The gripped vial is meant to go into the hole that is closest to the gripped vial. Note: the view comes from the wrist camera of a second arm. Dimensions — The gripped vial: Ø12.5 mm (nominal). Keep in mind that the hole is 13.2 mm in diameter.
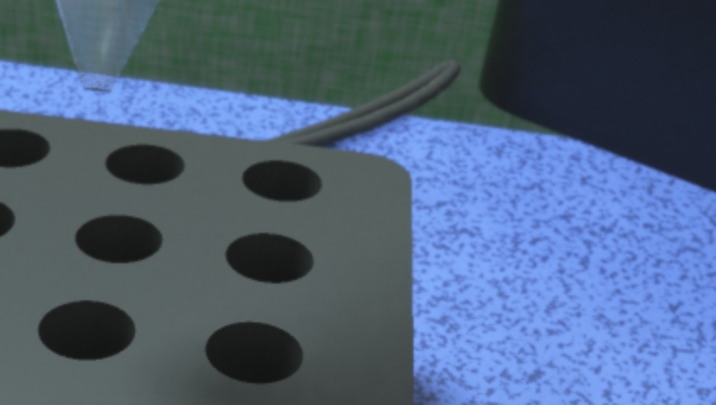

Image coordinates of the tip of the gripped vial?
[96, 89]
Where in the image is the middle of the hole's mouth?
[87, 329]
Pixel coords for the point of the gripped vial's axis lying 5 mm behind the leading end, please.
[100, 44]
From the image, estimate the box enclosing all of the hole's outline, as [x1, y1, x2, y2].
[38, 300, 135, 360]
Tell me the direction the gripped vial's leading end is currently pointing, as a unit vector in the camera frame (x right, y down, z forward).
[-0.12, 0.92, 0.36]
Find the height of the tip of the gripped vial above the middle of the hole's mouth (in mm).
36.0 mm
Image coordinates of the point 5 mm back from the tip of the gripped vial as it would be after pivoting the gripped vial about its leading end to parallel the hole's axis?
[96, 47]
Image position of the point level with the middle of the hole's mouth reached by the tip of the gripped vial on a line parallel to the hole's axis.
[96, 337]
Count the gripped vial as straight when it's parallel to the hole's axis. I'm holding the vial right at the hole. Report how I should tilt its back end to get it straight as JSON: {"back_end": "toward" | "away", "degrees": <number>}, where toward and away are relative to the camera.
{"back_end": "toward", "degrees": 19}
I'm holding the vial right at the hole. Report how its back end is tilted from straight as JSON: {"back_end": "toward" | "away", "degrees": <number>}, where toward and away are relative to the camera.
{"back_end": "away", "degrees": 19}
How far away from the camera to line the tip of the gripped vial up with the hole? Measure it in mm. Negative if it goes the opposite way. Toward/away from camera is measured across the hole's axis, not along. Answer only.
+1.8
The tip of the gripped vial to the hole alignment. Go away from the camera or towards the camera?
Away
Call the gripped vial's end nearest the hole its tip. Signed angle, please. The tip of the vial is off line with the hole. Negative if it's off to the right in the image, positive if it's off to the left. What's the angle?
6°
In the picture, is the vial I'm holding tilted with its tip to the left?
Yes
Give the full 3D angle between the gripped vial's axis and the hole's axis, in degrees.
20°
